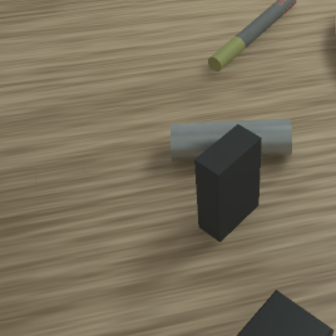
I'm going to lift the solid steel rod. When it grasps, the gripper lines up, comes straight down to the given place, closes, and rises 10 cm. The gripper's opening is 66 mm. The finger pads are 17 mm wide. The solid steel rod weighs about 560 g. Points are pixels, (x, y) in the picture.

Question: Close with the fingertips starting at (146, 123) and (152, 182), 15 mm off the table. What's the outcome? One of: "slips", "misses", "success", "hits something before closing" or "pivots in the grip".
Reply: misses
